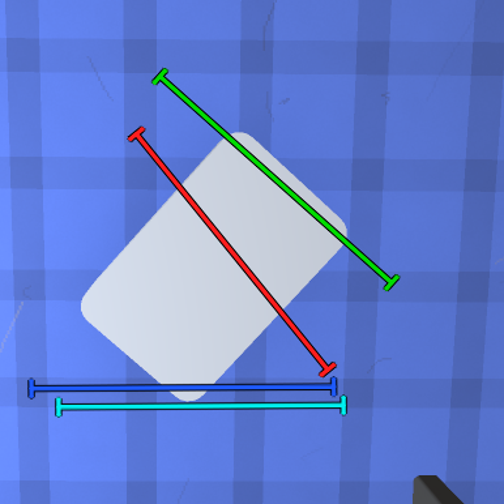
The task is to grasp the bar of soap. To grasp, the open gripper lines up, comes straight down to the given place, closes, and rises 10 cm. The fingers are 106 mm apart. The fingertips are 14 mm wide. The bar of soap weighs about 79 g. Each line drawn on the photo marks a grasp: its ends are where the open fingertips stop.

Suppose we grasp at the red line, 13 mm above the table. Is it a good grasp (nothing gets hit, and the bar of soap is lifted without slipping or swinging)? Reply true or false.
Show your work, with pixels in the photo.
Open fingertips: (136, 134) and (327, 369)
Way in: clear.
The fingers overlap it by 11 mm from their tips.
Width at the pads: 54 mm
Once gripped, the pads press on it about 5° from head-on.
Weight: about 79 g
Center of mass: (211, 264), 8 mm horizontally from the middle of where it's gripped
The pads can hold that.
Answer: true
